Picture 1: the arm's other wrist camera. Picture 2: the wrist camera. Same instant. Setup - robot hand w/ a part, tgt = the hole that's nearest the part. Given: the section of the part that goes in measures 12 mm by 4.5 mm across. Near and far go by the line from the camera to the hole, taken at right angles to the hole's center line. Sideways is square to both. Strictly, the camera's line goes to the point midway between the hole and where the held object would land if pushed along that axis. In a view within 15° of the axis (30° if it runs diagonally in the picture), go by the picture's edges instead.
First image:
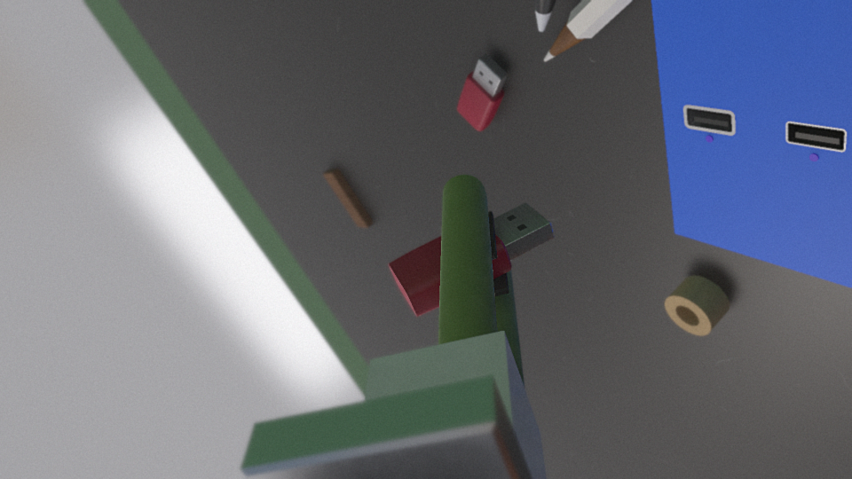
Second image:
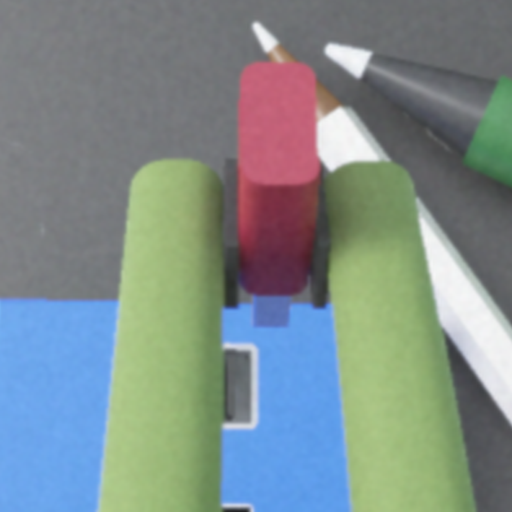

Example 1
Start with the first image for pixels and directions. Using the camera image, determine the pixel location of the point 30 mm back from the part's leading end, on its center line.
(425, 277)

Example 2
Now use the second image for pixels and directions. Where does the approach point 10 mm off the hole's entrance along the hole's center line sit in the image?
(240, 379)

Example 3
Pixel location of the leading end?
(269, 286)

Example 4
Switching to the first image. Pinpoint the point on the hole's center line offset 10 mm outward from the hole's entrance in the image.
(685, 137)

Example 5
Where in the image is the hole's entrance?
(708, 119)

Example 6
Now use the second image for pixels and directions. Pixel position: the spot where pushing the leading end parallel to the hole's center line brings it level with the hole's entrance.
(242, 346)

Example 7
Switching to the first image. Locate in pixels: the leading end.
(540, 219)

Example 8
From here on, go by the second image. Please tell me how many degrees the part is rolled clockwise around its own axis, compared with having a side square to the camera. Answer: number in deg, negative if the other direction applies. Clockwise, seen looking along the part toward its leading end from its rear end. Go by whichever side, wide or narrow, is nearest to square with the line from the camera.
-4

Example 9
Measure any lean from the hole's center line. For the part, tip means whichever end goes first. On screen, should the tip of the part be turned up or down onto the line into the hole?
up

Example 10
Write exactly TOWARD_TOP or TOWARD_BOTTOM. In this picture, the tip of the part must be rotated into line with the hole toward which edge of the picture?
TOWARD_TOP

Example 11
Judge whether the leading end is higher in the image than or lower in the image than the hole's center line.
Higher

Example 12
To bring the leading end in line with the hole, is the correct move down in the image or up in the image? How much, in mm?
Down, 6.9 mm

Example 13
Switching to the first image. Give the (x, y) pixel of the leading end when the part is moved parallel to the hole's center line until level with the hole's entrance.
(684, 113)

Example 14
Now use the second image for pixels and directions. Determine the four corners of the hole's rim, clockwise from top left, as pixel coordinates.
(222, 348), (252, 349), (252, 424), (221, 423)

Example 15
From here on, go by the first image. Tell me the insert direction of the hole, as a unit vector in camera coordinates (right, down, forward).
[0.75, -0.52, 0.41]

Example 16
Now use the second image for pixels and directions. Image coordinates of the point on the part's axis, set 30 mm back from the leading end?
(277, 153)

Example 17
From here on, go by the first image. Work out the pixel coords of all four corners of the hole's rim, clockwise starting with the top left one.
(686, 107), (731, 114), (732, 132), (687, 125)

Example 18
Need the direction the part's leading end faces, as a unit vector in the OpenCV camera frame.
[0.89, -0.44, 0.13]

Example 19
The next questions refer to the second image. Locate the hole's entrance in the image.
(237, 386)

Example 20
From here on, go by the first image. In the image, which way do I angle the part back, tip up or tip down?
Tip up

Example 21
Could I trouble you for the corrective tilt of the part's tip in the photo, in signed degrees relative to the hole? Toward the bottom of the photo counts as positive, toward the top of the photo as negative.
-9°
